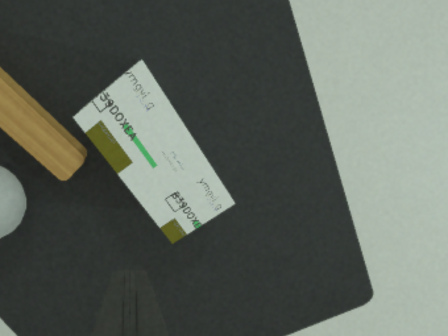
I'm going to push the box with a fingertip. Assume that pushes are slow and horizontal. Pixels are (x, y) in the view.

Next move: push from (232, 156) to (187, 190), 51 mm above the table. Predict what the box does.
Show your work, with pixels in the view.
In the view, it goes mostly left.
The center of mass is at (156, 152). Projected to the push's height, it's at (157, 158).
The push's line passes below the center of mass.
Pushing left, below the center of mass, turns it clockwise.
Answer: It slides, and turns clockwise by about 20° (seen from above).
